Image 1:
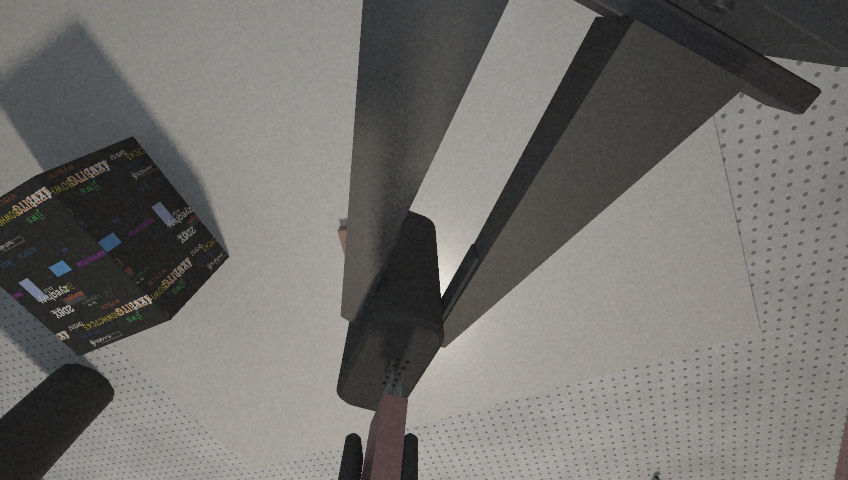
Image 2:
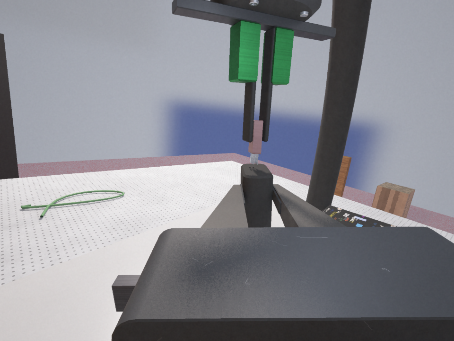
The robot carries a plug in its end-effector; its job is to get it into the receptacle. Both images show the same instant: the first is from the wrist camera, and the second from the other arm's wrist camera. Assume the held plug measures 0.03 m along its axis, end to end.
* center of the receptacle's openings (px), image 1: [395, 372]
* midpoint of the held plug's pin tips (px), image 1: [392, 384]
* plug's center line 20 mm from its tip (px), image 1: [381, 462]
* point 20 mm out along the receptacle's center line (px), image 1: [392, 443]
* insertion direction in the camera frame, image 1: [-0.02, -0.53, 0.85]
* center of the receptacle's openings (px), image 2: [252, 168]
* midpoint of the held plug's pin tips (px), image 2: [253, 163]
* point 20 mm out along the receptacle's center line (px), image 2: [253, 141]
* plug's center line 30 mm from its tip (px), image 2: [256, 120]
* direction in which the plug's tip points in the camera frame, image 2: [-0.04, 0.98, 0.17]
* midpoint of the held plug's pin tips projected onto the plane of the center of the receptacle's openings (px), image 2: [253, 169]
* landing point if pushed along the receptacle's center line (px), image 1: [393, 371]

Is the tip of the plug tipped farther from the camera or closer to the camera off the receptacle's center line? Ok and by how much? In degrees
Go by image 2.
closer, 5°

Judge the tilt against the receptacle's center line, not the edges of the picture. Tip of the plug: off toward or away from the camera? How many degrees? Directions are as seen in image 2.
Toward, 5°

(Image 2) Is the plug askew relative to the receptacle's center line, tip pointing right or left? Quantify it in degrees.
left, 2°

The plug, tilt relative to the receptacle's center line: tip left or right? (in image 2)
left

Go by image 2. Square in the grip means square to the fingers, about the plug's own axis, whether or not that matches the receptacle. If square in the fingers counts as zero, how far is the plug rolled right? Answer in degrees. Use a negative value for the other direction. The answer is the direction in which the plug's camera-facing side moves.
-18

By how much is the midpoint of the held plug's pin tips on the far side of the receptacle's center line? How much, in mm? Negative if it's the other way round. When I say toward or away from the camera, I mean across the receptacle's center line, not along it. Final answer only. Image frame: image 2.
0

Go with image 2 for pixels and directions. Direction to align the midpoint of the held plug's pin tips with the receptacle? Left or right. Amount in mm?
left, 1 mm

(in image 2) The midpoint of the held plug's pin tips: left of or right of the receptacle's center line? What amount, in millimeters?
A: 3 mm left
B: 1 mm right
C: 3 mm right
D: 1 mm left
B

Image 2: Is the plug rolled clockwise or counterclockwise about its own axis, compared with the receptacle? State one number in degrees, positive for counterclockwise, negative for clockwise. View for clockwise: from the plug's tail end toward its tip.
6

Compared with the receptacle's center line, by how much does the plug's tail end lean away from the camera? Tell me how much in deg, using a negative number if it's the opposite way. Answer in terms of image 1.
3

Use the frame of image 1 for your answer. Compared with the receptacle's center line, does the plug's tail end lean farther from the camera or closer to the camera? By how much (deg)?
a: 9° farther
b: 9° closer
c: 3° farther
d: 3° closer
c
